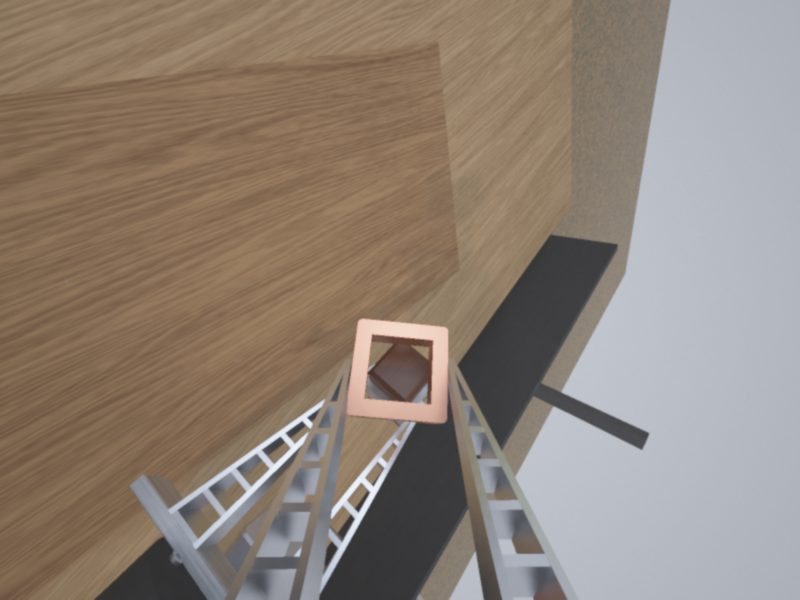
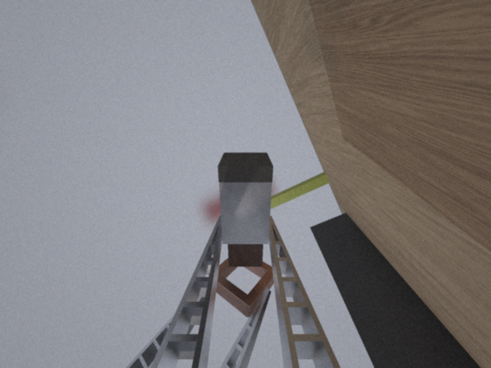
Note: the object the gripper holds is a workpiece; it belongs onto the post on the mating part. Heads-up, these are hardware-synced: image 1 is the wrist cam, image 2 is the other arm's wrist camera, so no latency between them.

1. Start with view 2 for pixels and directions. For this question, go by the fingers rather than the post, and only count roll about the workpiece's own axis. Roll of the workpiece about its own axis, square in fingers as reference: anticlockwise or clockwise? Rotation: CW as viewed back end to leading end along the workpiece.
Clockwise
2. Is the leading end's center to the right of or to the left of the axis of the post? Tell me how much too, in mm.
Left, 1.2 mm
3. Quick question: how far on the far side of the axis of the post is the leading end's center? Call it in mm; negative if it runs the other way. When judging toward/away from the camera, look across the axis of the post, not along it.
-4.9
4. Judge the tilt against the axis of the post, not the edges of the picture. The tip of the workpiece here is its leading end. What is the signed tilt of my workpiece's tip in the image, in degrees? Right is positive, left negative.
3.9°
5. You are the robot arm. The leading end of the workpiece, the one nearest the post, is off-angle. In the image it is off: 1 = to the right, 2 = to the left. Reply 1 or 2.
1
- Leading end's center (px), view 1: (398, 373)
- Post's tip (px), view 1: (402, 368)
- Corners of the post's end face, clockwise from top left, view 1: (400, 340), (432, 367), (405, 399), (373, 370)
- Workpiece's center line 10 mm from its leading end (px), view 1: (400, 368)
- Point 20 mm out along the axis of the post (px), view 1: (404, 356)
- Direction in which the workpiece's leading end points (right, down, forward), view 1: [-0.08, 0.41, 0.91]
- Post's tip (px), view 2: (245, 256)
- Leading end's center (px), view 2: (243, 272)
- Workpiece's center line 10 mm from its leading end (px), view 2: (243, 281)
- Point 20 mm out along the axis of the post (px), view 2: (245, 276)
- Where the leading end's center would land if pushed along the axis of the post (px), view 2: (243, 261)
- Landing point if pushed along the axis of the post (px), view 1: (397, 378)
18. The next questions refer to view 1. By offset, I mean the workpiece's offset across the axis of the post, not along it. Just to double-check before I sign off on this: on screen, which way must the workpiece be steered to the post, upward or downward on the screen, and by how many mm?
Upward, 4.5 mm
